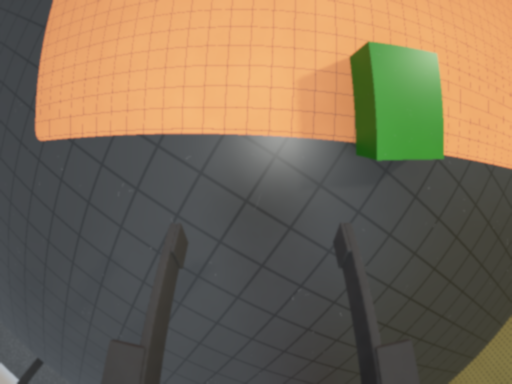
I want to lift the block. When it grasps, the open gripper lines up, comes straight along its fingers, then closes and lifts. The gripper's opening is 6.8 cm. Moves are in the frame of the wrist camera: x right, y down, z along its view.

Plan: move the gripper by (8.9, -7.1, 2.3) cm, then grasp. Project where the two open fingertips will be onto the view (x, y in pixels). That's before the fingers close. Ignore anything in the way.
(353, 102) and (440, 114)

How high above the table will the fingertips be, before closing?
2.3 cm

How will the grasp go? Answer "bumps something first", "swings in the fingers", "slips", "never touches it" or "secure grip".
secure grip

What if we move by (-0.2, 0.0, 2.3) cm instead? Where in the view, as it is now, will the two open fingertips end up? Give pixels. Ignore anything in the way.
(192, 226) and (318, 225)

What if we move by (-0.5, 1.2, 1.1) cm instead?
(183, 251) and (319, 252)
